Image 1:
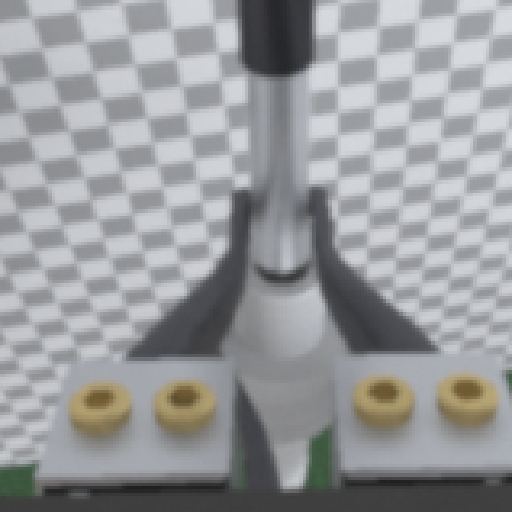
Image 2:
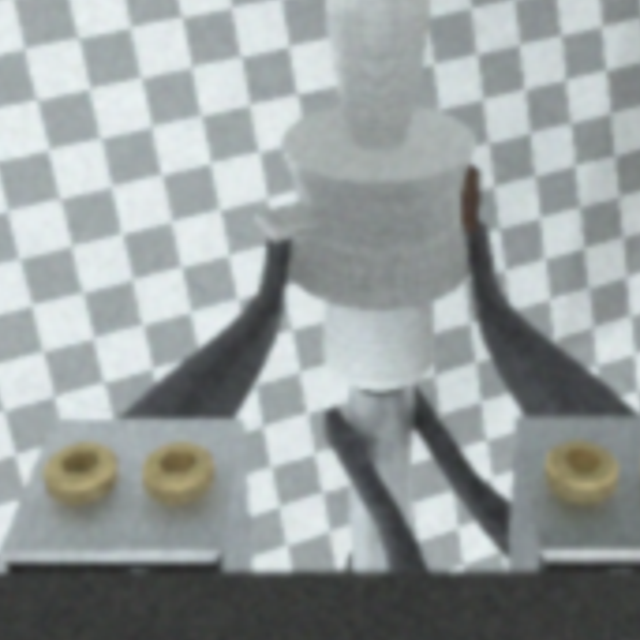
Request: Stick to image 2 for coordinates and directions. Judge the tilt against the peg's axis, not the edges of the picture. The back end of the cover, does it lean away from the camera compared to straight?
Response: Yes

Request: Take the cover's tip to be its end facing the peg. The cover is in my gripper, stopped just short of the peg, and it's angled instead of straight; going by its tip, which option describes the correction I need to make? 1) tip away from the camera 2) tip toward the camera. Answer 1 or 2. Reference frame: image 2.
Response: 1
